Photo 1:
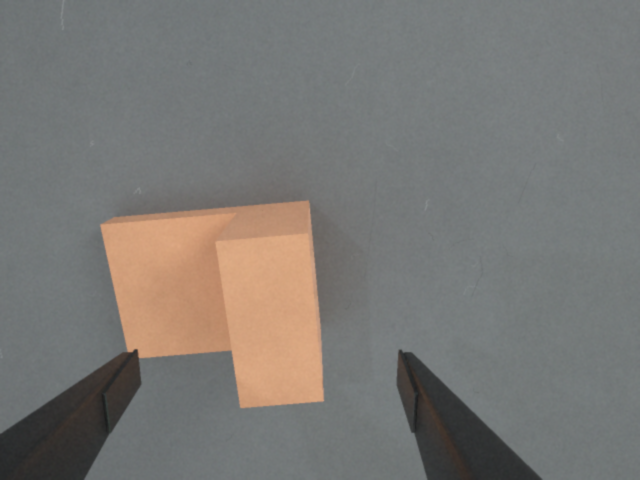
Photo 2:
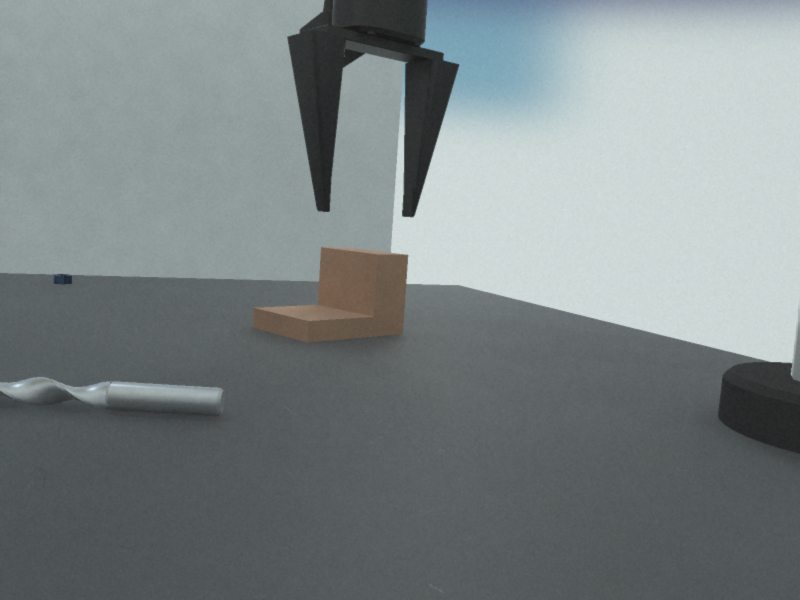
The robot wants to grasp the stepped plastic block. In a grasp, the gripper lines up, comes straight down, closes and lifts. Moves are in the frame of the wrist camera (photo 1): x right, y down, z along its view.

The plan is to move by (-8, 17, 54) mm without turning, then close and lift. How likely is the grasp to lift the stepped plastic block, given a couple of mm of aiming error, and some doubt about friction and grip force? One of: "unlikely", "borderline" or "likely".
borderline

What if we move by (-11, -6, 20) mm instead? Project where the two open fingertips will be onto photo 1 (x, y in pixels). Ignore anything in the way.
(127, 327) and (345, 328)

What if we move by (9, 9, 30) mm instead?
(206, 369) and (408, 369)
